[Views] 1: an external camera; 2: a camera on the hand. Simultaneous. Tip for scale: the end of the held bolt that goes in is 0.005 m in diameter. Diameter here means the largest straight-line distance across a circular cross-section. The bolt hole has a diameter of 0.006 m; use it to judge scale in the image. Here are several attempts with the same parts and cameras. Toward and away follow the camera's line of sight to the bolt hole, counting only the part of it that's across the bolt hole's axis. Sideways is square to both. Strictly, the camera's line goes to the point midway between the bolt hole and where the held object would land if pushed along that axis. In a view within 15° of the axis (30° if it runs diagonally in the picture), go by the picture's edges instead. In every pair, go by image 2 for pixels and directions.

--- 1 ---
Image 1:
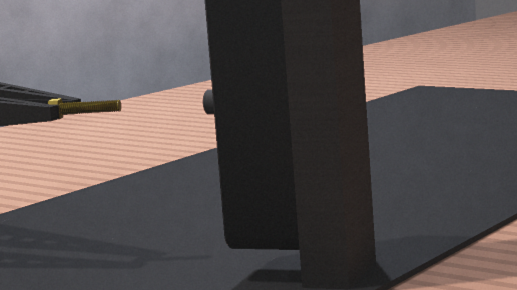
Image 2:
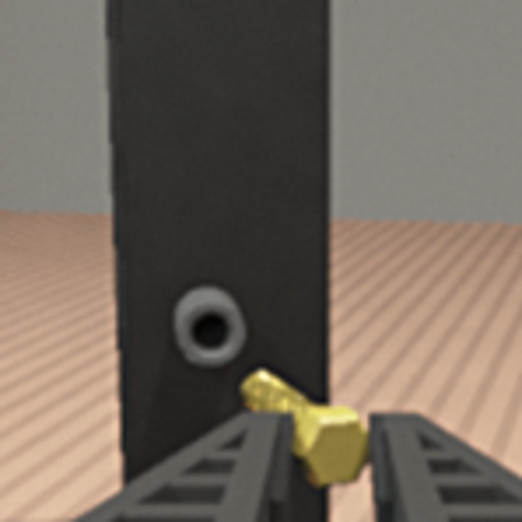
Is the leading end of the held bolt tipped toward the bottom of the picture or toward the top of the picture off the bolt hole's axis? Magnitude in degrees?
Up, 1°
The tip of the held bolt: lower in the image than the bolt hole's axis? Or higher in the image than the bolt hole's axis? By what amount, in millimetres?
0 mm
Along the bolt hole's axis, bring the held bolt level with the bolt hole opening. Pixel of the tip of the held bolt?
[238, 336]
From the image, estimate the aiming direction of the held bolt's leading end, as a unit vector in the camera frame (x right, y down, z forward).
[-0.34, -0.22, 0.91]
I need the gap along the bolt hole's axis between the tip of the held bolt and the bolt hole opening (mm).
37 mm

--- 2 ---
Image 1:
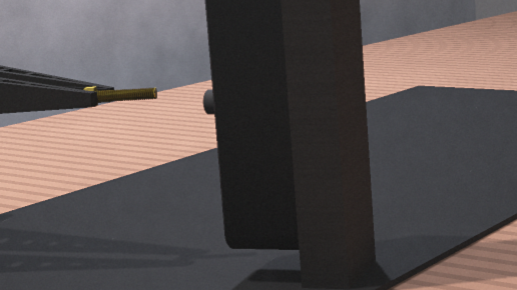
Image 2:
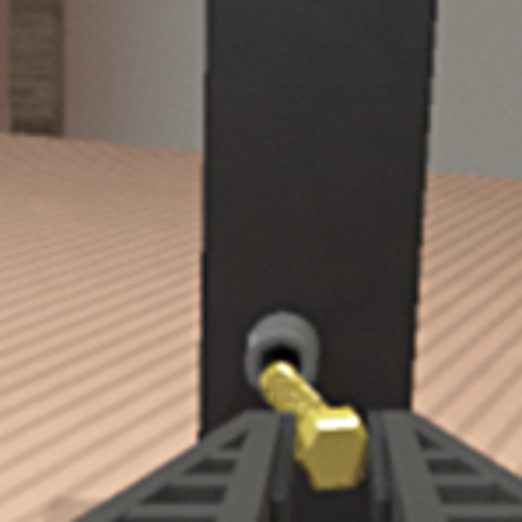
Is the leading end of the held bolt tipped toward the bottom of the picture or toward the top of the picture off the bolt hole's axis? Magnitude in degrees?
Up, 1°
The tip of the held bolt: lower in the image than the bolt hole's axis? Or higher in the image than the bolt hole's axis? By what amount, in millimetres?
Higher, 4 mm
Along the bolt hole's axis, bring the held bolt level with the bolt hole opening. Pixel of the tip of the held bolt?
[285, 340]
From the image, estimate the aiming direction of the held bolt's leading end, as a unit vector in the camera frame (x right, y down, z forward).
[-0.25, -0.28, 0.93]
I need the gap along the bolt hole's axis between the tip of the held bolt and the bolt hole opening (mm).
22 mm

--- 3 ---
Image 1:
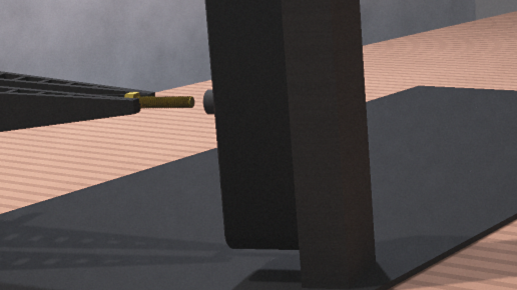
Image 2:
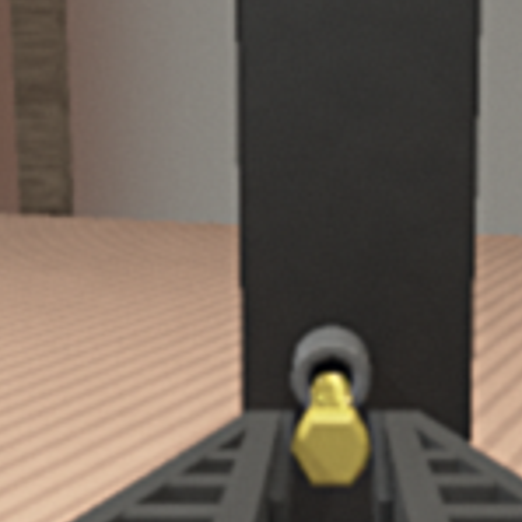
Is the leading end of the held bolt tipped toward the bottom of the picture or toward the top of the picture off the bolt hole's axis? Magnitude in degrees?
0°
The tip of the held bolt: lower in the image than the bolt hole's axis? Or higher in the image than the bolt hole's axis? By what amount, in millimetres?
0 mm
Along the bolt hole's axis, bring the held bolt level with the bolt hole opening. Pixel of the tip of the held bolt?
[331, 381]
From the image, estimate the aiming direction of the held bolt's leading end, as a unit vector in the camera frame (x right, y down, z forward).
[0.00, -0.22, 0.98]
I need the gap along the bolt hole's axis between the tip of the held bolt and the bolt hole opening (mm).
7 mm

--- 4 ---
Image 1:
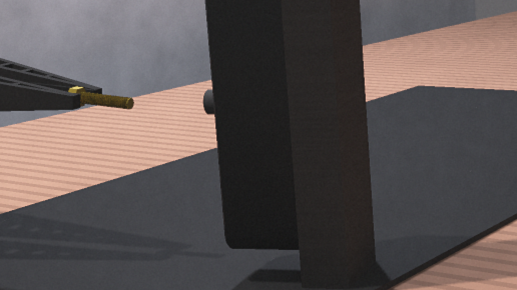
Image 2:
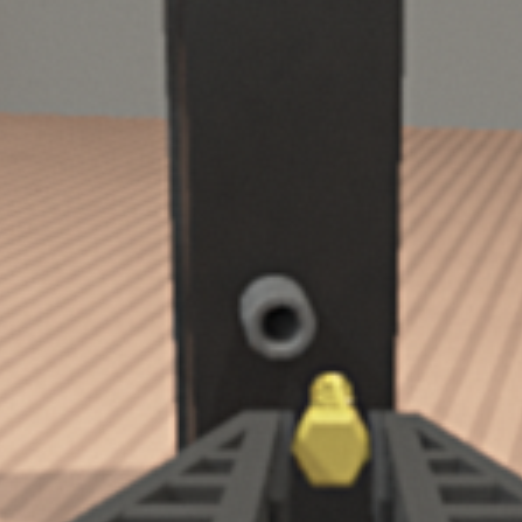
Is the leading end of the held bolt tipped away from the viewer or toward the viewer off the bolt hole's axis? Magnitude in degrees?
Away, 7°
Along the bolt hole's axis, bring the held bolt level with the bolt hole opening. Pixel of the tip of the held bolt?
[302, 325]
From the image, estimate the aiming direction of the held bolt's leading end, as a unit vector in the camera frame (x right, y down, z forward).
[0.00, -0.22, 0.98]
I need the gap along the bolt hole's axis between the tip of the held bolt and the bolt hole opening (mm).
32 mm
